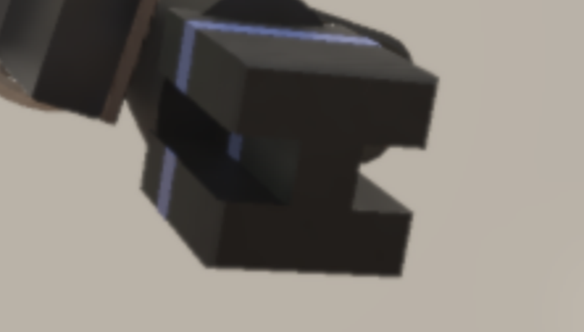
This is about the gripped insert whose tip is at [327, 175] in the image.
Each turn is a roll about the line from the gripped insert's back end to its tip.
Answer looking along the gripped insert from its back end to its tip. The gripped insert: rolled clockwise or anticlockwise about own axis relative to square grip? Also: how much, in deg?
Clockwise, 12°
